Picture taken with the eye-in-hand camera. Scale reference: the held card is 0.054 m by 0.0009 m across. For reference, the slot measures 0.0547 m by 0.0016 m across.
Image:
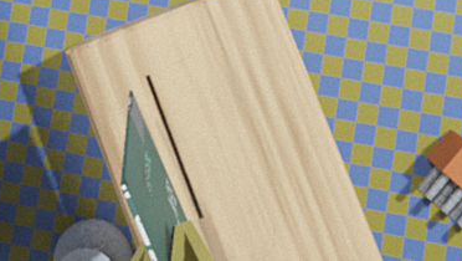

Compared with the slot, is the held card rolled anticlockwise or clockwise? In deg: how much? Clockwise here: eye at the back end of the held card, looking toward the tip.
2 deg anticlockwise

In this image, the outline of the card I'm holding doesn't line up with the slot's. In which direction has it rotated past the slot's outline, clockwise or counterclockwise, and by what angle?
Counterclockwise, 2°.

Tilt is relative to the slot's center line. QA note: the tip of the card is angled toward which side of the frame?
Left

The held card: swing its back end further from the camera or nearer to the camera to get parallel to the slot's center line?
Further

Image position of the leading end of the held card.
(164, 168)

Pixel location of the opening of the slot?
(173, 146)

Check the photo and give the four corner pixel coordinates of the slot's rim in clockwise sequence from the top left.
(145, 78), (149, 77), (202, 216), (198, 217)

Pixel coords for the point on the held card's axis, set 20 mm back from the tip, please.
(166, 191)

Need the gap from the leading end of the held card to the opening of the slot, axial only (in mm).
28

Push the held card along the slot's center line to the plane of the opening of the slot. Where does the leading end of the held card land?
(169, 142)

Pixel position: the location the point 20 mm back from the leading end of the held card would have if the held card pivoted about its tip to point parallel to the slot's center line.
(159, 191)
